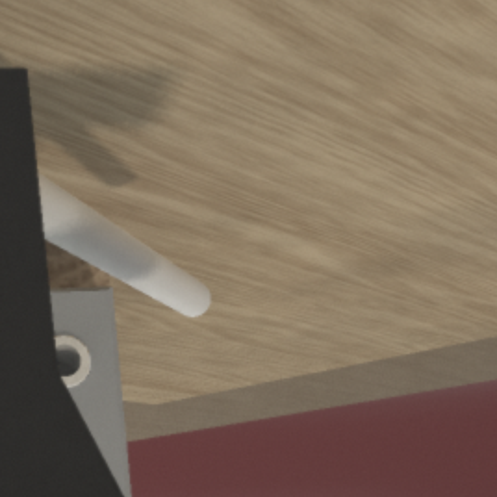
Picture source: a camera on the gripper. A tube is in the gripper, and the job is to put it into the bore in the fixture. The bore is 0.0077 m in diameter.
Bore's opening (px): x=64, y=360
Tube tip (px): x=192, y=298
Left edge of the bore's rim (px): x=48, y=360
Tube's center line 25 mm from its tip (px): x=151, y=273
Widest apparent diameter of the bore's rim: 33 px
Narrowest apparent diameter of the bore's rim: 32 px
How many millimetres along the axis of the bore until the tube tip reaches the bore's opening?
Unclear when looking along the axis: probably 36 to 61 mm. A side view would help.
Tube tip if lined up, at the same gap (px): x=82, y=307
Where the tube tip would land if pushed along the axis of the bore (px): x=154, y=353
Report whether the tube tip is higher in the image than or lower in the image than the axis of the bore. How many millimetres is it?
1.6 mm higher
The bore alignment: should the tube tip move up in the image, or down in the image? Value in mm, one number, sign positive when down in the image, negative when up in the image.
1.6
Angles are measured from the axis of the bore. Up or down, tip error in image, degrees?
Up 4°
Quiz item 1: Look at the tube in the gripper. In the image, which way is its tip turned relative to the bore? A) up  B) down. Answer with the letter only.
A
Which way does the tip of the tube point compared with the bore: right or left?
Right
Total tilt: 28°
